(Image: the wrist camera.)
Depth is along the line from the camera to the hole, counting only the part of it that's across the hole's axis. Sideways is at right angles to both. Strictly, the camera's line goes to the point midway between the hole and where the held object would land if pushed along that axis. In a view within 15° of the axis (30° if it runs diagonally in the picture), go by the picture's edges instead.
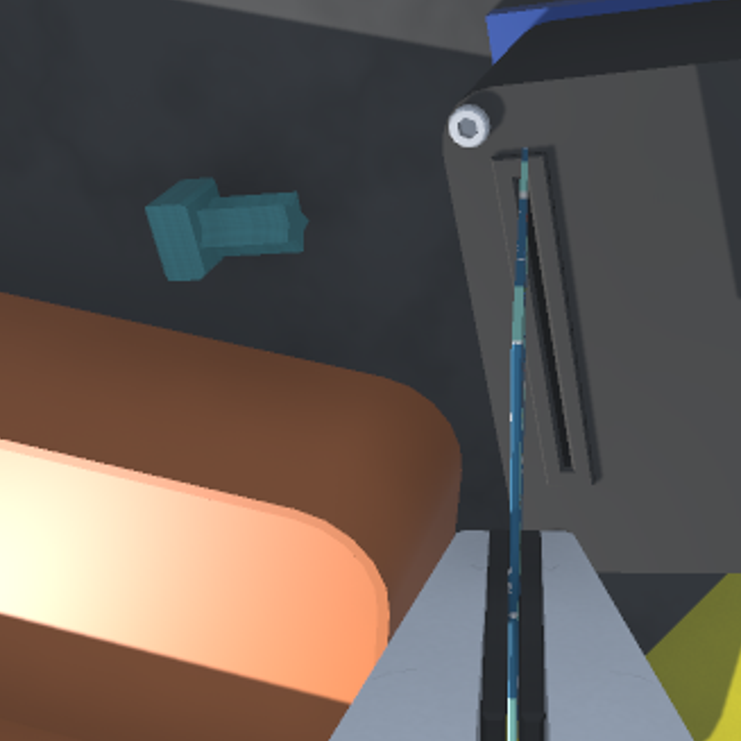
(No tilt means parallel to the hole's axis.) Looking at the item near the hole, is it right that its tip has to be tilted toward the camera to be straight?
Yes
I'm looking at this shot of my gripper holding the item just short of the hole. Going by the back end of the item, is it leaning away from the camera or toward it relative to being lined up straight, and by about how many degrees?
Toward the camera, 12°
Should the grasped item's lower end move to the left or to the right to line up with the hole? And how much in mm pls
4.3 mm right
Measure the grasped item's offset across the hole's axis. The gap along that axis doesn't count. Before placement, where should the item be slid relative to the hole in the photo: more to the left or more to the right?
It should be slid more to the right.
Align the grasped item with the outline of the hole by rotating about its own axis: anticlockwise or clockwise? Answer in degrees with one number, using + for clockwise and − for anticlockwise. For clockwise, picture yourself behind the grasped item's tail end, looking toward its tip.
-9
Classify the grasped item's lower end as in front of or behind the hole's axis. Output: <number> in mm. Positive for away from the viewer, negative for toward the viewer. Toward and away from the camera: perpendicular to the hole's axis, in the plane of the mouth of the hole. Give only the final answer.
-8.3
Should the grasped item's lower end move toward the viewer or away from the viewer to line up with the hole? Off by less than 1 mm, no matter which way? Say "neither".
away
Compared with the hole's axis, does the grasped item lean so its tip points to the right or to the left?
left
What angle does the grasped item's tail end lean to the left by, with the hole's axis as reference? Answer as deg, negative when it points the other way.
-8
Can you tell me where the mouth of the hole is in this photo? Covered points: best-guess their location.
(545, 333)
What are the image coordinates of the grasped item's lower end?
(522, 321)
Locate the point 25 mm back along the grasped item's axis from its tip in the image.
(521, 378)
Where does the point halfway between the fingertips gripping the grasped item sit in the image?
(515, 545)
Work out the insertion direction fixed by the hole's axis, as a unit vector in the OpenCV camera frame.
[0.24, -0.54, 0.81]
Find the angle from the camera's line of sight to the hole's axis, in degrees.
29
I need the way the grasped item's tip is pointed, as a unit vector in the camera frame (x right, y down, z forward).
[0.02, -0.45, 0.89]
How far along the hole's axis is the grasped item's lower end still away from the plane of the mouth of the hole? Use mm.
15.1 mm
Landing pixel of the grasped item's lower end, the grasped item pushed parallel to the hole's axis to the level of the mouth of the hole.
(543, 283)
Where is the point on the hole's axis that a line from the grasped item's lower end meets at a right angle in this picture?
(526, 374)
